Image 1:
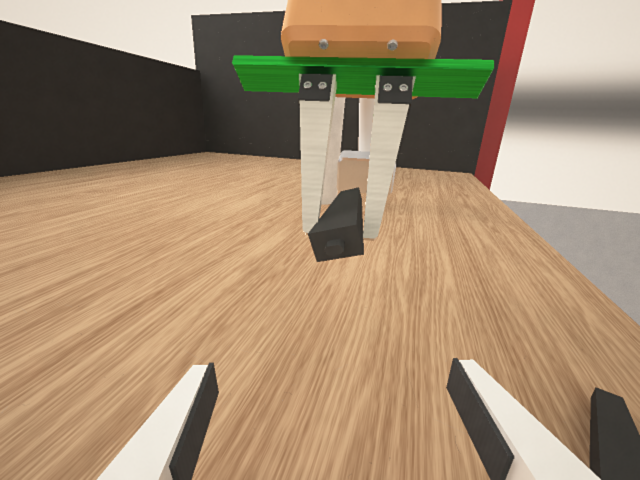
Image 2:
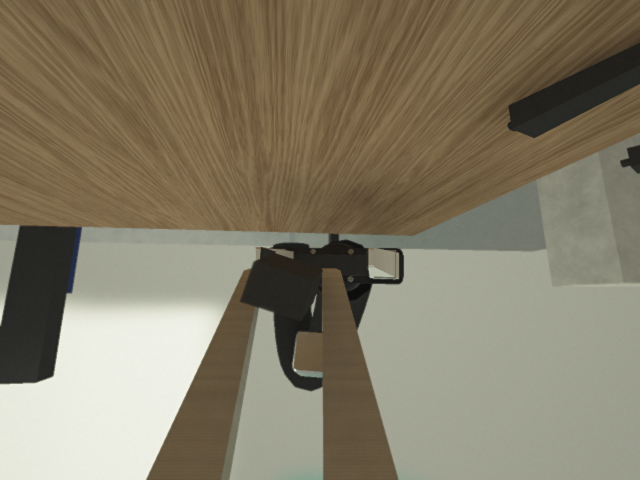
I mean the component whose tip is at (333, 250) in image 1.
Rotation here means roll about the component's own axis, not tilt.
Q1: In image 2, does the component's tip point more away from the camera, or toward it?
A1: Away

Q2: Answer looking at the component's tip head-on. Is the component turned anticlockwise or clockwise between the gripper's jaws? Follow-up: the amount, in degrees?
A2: 18° anticlockwise

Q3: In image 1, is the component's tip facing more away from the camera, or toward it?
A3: Toward

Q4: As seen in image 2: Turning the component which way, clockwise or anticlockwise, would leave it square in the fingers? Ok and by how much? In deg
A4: 18° anticlockwise

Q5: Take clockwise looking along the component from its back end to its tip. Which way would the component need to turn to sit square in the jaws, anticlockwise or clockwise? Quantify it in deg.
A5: 18° anticlockwise

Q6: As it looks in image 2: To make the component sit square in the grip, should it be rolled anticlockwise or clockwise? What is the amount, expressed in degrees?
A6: 18° anticlockwise
